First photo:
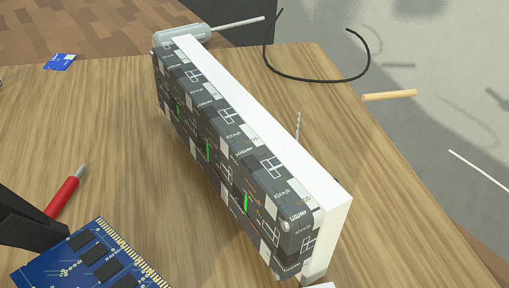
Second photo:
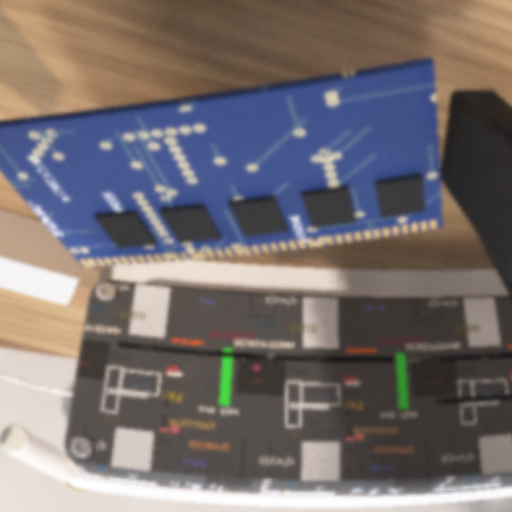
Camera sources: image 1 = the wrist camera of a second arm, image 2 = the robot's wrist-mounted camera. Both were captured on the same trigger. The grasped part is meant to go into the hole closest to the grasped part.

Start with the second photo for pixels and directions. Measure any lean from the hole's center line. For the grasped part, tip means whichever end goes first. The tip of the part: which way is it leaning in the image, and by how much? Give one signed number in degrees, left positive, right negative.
-17°
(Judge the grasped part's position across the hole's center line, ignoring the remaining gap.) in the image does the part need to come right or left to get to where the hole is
right
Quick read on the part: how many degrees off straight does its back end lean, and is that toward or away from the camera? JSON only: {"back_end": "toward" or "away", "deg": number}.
{"back_end": "toward", "deg": 3}
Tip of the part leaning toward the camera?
No
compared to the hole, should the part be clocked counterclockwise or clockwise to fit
clockwise
